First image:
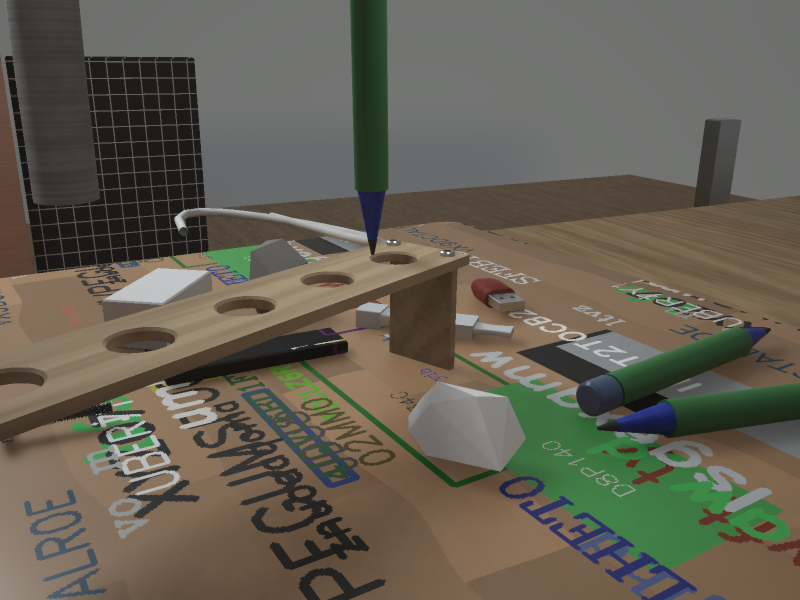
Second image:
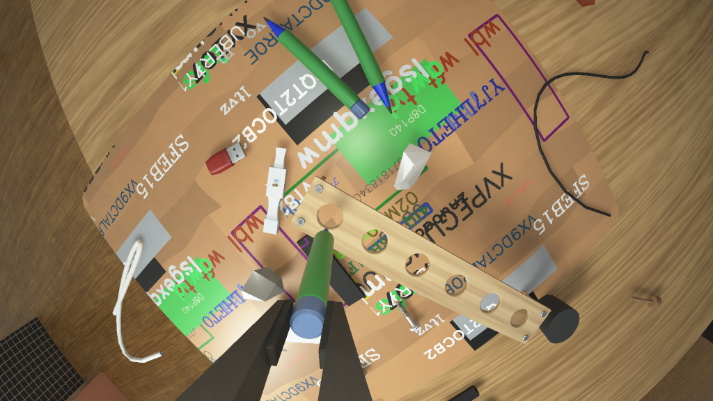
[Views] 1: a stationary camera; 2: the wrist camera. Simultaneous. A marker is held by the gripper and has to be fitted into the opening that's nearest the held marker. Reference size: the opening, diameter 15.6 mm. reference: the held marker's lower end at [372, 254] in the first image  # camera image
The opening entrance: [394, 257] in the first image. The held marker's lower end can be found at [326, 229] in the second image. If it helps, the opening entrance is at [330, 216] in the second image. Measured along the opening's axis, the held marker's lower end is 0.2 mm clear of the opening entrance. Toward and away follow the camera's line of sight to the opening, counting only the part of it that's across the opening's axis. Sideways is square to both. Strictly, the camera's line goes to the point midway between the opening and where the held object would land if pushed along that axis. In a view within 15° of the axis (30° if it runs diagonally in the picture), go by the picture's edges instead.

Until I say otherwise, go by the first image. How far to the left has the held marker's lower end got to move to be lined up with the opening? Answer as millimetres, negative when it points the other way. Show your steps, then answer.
Leading end at [372, 254], opening at [394, 257]
Gap along the axis ≈ 0.2 mm
Pushed straight in, it lands at [372, 254]
Its miss has a component of 22.0 px to the left
Scale that way ≈ 2.97 px/mm
Offset = 22.0 / 2.97 = 7.4 mm
So: -7.4
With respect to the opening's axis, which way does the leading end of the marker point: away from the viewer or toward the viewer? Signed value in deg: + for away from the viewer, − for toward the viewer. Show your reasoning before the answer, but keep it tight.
If it were straight, the marker would be seen about 75° from end-on
It's seen about 73° from end-on
Its tail end leans 75 - 73 = 2° toward the viewer, so its leading end points away from the viewer
So: 2
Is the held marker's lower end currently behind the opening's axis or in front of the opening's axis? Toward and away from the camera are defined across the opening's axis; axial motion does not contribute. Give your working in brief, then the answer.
The first image: leading end at [372, 254], opening at [394, 257]
The second image: leading end at [326, 229], opening at [330, 216]
Let g be the gap along the axis, d the offset away from the first image's camera, and s the offset to the right in the first image
s ≈ -7.4 mm
In the first image it looks 1.1 mm out along the axis: 0.97 g + 0.26 d = 1.1
In the second image it looks 0.3 mm across the axis (right is positive): -0.87 d - 0.49 s = 0.3
Solving: g = 0.1 mm, d = 3.8 mm
So: Behind
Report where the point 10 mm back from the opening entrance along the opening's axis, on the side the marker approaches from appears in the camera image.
[394, 228]
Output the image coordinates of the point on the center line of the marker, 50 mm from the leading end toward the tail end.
[370, 102]
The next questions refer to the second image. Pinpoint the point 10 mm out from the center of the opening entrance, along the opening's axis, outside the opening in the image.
[328, 220]
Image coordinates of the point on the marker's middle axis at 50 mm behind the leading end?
[320, 258]
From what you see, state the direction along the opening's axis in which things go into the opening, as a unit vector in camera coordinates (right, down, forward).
[0.00, -0.17, 0.99]
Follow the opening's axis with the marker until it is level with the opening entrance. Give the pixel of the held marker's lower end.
[326, 228]
